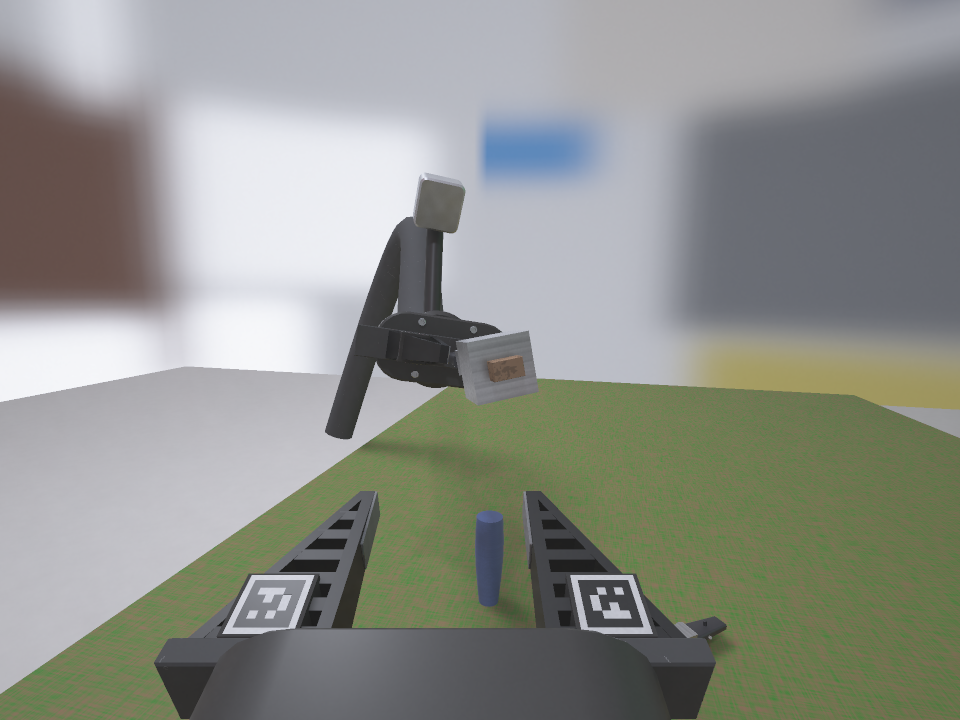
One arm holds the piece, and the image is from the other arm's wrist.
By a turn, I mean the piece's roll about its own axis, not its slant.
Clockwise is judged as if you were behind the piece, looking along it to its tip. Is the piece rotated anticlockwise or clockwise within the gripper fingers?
clockwise

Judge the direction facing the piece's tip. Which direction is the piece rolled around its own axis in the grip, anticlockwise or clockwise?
anticlockwise

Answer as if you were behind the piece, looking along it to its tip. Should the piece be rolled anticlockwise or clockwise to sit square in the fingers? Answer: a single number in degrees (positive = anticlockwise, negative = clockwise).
19

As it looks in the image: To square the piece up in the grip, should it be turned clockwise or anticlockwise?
clockwise
